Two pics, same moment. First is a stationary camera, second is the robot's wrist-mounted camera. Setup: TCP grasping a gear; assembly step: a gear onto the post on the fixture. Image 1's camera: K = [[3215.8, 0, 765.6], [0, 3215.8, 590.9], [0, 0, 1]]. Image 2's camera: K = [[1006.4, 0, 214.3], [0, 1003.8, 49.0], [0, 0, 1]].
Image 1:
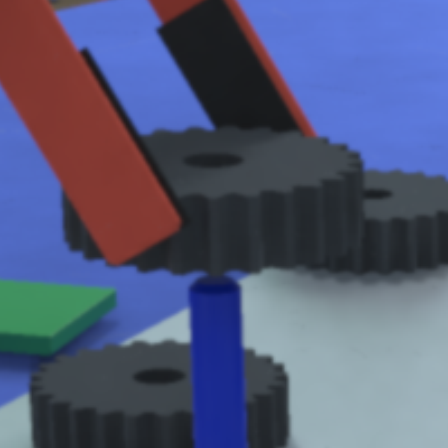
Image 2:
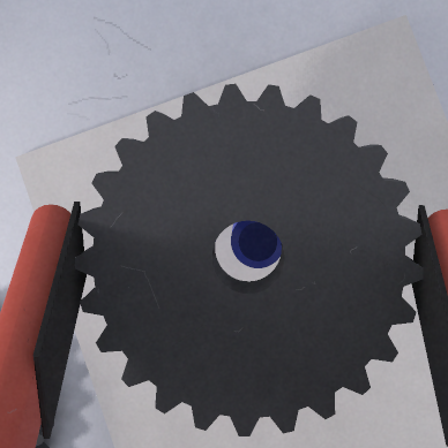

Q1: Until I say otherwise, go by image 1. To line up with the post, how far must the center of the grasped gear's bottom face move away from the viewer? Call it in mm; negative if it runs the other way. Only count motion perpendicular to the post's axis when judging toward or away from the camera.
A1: -1.6
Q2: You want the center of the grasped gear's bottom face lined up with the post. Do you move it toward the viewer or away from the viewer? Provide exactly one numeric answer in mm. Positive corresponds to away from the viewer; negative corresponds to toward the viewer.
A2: -1.6
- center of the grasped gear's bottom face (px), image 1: x=215, y=236
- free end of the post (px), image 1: x=214, y=279
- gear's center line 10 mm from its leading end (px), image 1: x=213, y=181
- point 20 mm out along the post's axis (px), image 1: x=210, y=170
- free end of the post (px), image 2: x=257, y=241
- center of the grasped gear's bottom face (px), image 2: x=248, y=247
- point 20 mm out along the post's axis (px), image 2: x=259, y=254
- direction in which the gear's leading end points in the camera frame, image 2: [0.03, 0.09, 1.00]
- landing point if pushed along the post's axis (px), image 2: x=248, y=243
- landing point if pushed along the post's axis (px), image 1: x=217, y=277
